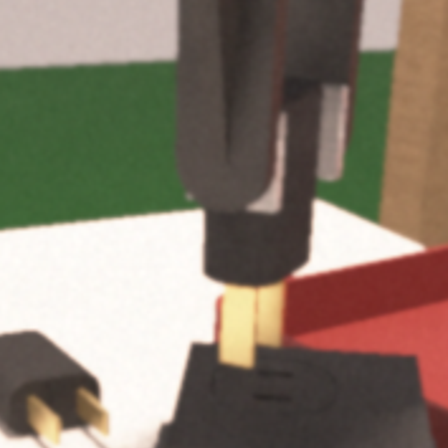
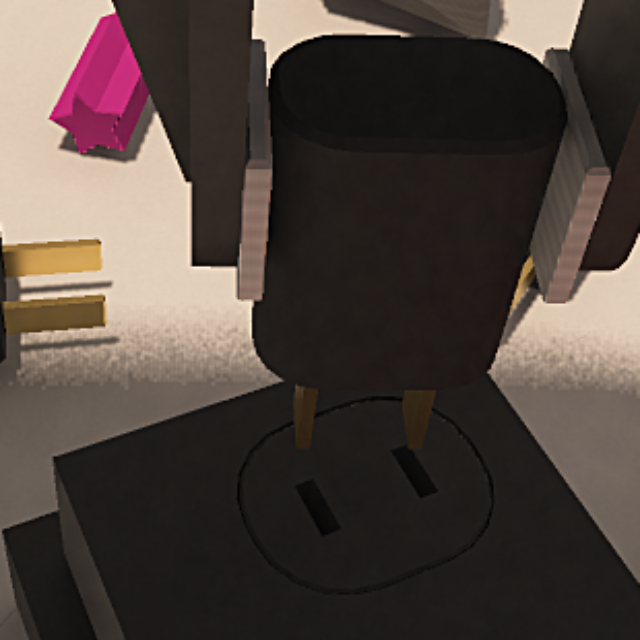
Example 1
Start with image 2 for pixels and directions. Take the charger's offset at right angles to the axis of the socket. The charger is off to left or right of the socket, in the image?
Left
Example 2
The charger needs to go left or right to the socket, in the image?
Right
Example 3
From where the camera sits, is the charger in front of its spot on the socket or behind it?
behind
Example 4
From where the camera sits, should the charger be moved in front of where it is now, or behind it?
in front
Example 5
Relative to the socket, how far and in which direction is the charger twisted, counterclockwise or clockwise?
It's twisted 22° clockwise.
